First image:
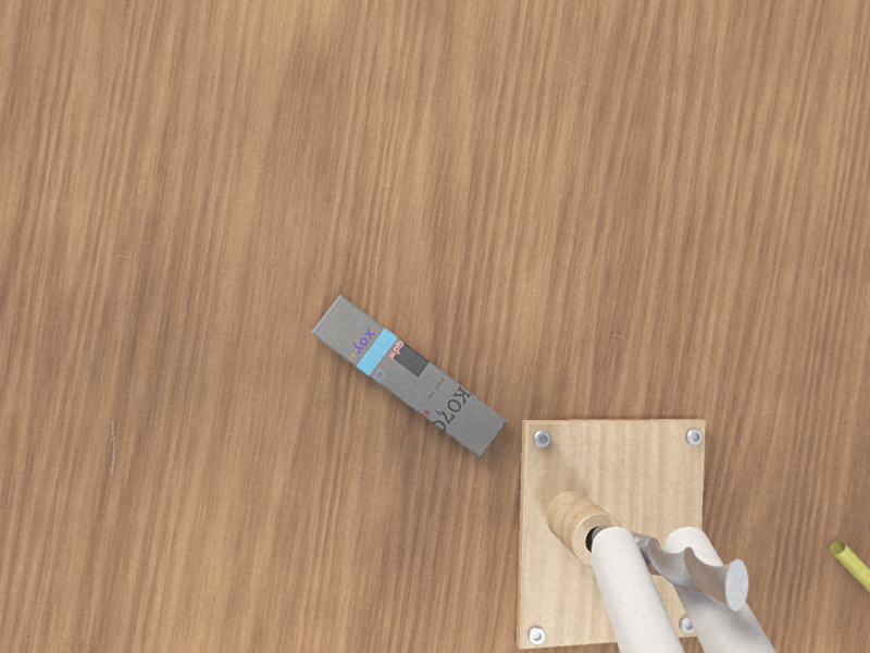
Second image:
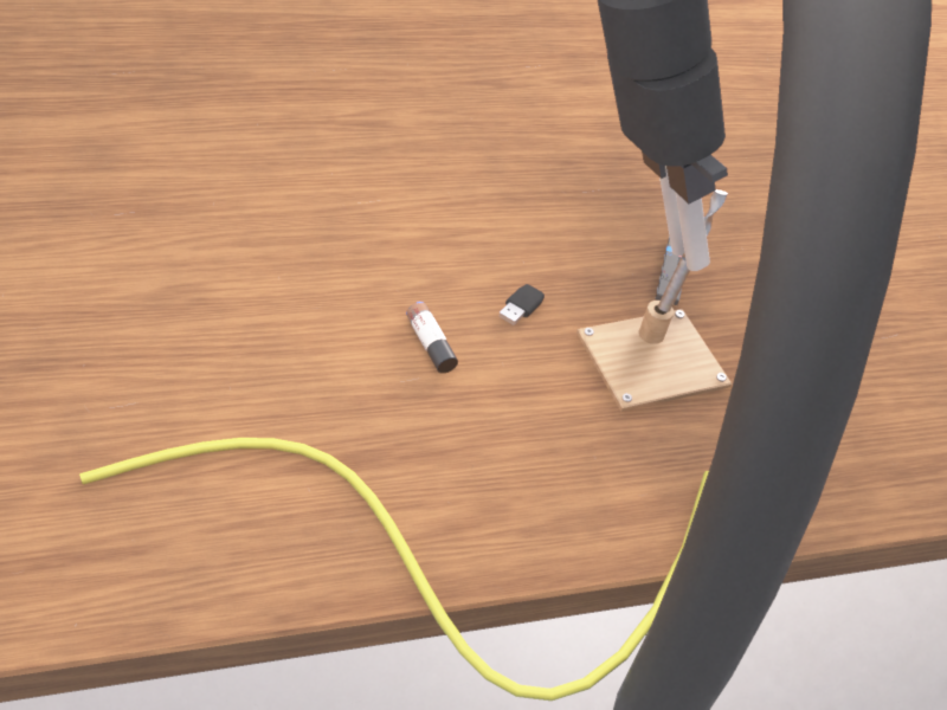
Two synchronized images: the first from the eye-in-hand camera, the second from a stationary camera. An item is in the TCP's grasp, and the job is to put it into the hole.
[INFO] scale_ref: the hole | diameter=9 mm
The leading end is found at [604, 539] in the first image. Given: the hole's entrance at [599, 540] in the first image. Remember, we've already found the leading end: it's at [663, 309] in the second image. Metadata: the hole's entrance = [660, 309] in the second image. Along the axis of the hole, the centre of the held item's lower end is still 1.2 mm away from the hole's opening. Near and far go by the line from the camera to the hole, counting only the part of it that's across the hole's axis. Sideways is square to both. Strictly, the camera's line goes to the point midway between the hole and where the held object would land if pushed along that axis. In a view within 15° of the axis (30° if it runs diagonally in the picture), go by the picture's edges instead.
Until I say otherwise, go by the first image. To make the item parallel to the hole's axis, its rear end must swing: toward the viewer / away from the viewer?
Away

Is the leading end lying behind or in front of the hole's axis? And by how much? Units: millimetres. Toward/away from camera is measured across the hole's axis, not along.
0 mm

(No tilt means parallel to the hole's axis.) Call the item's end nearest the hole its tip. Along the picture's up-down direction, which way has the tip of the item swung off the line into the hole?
Downward

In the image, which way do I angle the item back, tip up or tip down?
Tip up

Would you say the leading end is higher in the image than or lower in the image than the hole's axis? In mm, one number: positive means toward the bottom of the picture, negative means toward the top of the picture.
-1

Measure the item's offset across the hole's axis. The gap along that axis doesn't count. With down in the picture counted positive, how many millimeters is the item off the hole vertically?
-1 mm

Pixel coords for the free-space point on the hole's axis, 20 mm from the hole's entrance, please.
[630, 567]

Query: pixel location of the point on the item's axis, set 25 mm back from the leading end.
[630, 548]

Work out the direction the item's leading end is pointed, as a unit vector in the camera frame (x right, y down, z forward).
[0.00, 0.25, 0.97]

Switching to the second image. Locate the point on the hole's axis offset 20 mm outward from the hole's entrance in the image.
[669, 286]

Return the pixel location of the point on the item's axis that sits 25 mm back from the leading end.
[679, 276]

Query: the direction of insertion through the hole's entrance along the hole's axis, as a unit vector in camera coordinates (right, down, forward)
[-0.13, 0.66, 0.74]

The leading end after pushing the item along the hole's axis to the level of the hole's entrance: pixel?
[663, 310]

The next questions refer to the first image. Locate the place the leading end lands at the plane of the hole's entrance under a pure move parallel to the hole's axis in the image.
[603, 537]

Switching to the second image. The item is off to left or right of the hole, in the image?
Right

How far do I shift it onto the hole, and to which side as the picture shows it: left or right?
2 mm to the left
